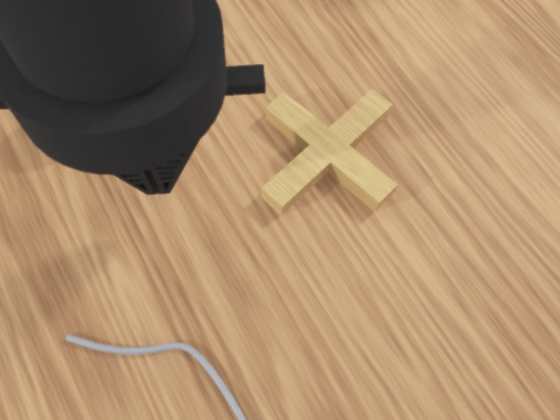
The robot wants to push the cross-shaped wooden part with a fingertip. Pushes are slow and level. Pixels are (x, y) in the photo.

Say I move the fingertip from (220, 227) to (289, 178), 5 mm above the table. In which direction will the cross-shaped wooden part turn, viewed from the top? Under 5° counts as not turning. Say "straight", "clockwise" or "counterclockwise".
straight

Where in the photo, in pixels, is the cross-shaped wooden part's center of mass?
(328, 150)

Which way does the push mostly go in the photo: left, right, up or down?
right
